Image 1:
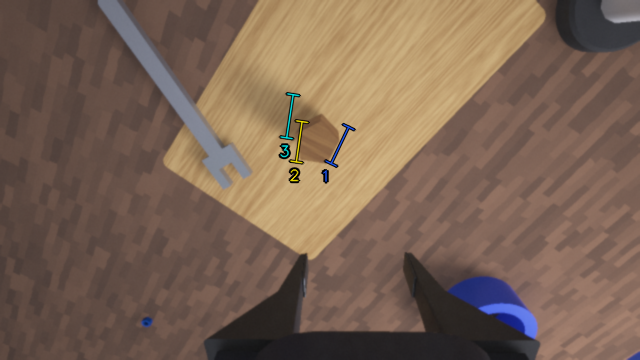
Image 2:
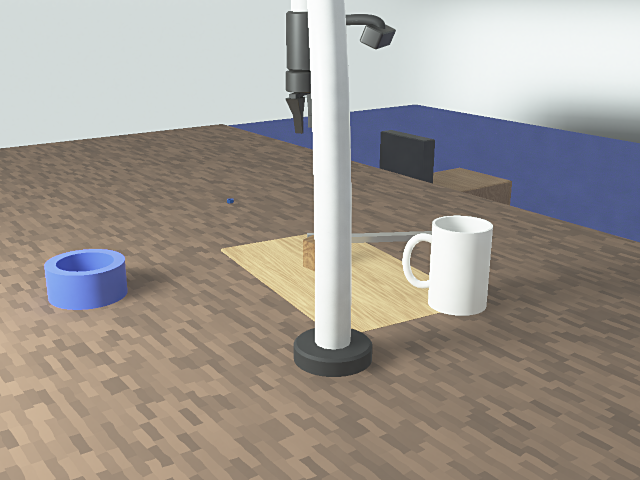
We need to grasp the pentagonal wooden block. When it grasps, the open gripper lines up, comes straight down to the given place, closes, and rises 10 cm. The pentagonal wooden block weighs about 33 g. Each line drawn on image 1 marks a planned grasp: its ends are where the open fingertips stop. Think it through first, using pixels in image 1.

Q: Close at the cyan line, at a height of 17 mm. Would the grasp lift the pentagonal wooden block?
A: Open fingertips: (286, 137) and (293, 94)
Way in: clear.
Between the pads: nothing. They close 5 mm to the side of it.
Answer: No.
